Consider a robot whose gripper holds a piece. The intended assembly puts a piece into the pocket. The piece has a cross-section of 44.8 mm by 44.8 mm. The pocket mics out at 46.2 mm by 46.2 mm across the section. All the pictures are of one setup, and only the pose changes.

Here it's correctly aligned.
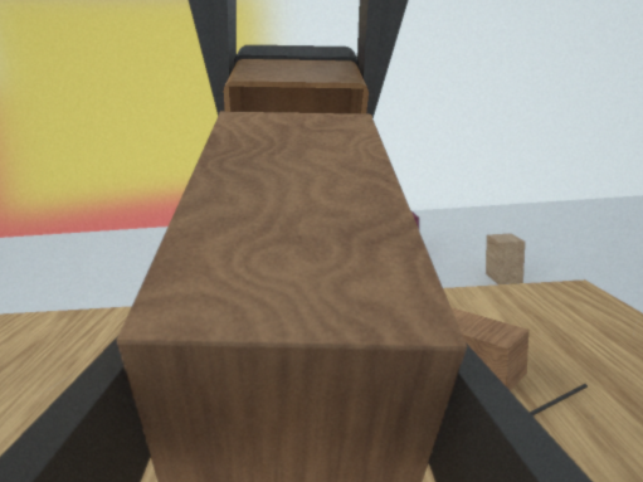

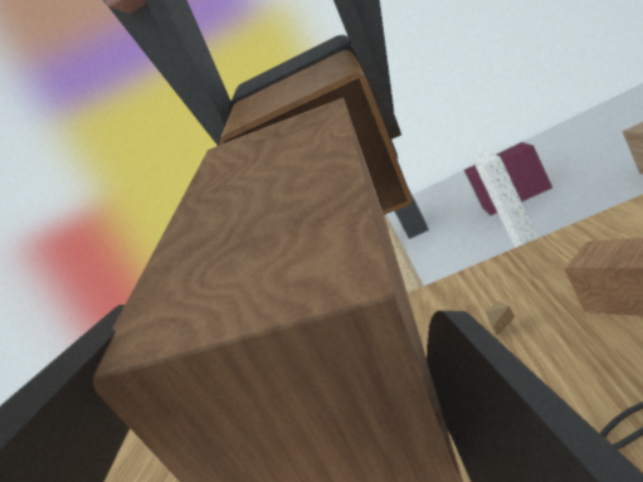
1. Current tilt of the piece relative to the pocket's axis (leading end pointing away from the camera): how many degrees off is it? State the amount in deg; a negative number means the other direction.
+2
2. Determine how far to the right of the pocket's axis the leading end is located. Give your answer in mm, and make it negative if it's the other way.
-6
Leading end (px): [300, 185]
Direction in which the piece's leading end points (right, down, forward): [0.03, -0.51, 0.86]

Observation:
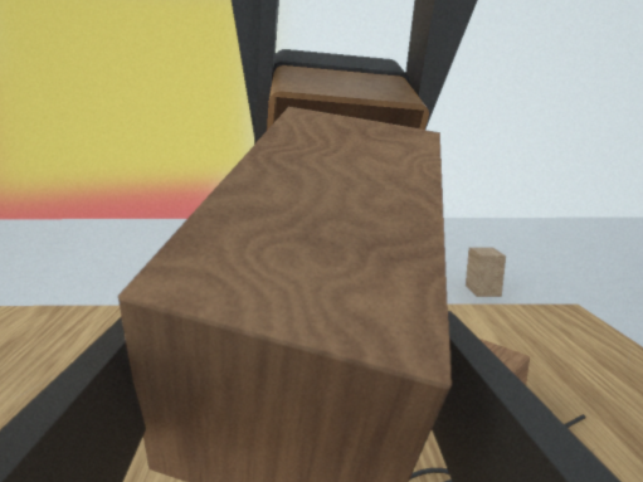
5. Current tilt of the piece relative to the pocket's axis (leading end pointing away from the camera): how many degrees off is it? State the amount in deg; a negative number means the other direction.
+4
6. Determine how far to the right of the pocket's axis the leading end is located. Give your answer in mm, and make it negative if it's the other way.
+3
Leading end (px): [350, 185]
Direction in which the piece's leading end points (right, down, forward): [0.26, -0.51, 0.82]

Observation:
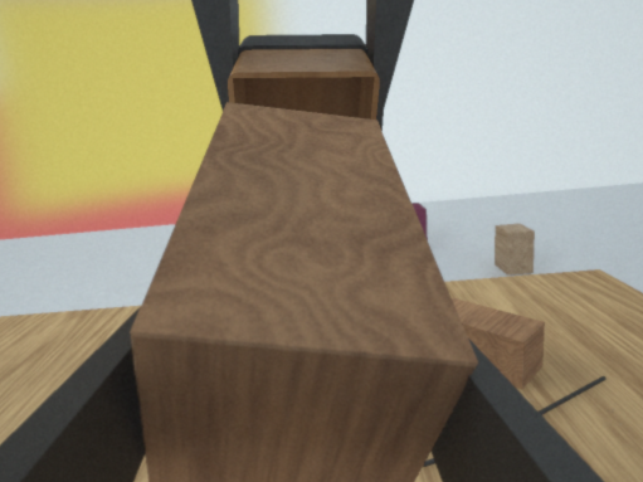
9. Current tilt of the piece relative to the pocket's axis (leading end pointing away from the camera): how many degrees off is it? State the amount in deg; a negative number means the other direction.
0
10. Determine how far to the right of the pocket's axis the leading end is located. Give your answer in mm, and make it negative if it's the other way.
-3
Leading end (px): [293, 177]
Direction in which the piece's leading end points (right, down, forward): [0.01, -0.55, 0.84]
